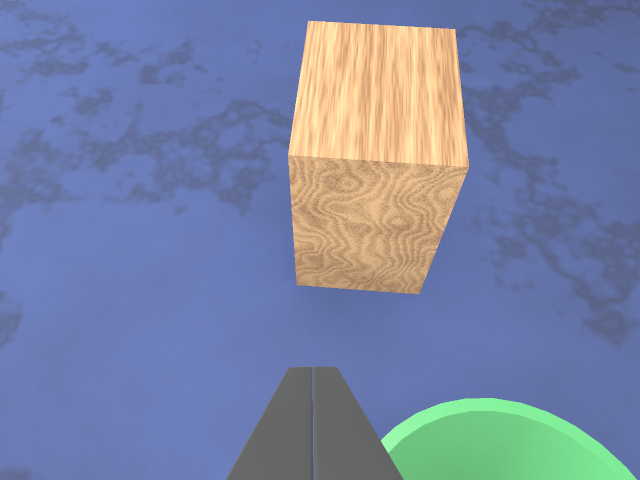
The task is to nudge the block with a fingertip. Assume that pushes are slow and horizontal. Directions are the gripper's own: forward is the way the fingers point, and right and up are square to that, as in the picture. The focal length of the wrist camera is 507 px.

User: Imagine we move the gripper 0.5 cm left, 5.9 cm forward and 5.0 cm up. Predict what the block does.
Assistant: It slides, and turns clockwise by about 30° (seen from above).

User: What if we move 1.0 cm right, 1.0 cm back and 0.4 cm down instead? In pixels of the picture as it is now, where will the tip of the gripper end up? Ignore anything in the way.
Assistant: (354, 408)

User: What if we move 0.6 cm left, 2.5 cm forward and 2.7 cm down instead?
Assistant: (293, 403)
